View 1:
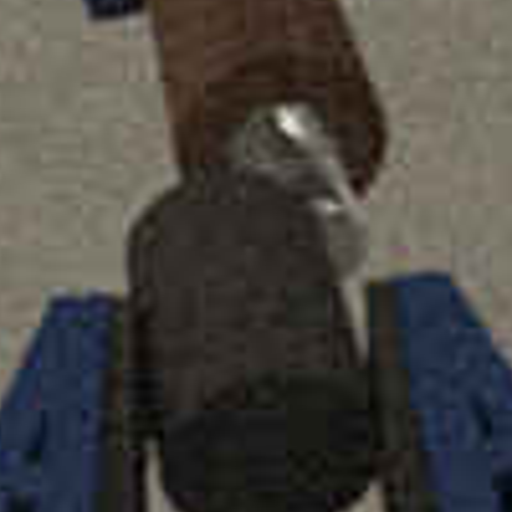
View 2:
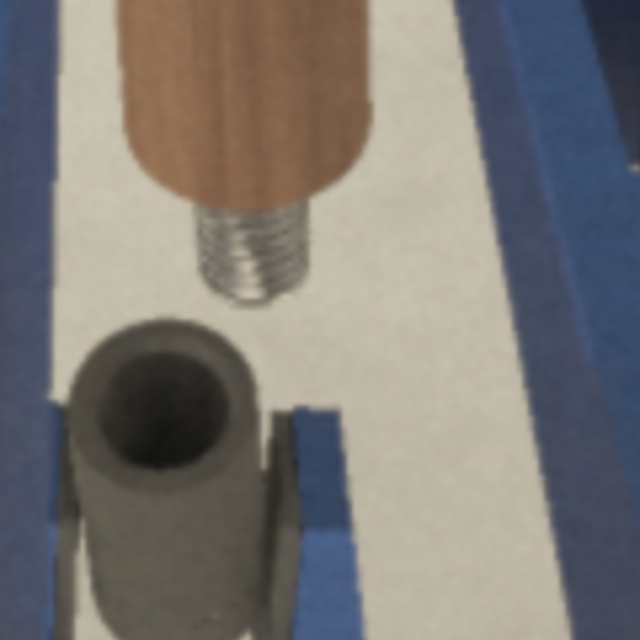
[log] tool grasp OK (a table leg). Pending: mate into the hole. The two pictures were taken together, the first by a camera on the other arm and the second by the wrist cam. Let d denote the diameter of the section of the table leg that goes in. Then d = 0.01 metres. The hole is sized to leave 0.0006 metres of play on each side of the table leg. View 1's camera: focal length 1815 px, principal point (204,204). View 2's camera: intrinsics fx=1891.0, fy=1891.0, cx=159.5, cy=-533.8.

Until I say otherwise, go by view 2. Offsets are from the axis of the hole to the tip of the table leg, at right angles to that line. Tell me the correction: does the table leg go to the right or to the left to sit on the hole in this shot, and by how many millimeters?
To the left, 8.7 millimeters

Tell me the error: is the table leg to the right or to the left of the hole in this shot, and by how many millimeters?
To the right, 8.7 millimeters

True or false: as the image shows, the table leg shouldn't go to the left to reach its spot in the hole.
False

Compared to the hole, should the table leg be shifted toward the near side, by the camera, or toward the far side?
Toward the near side, 6.5 mm.

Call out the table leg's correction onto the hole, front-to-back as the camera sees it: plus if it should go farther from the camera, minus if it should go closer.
-6.5 mm

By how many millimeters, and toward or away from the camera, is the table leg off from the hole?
6.5 mm away from the camera.

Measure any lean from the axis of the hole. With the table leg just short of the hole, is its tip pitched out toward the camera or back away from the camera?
Out toward the camera

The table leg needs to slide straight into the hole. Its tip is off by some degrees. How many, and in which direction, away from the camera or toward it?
3 degrees, toward the camera.

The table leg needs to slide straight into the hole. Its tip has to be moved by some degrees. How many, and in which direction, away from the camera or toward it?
3 degrees, away from the camera.
